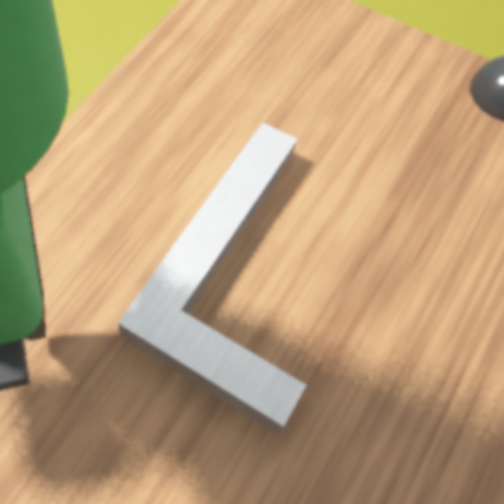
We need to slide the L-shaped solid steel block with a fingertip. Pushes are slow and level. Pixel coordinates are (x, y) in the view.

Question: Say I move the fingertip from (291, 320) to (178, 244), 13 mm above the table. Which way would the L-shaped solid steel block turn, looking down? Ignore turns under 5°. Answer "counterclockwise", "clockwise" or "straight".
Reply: straight
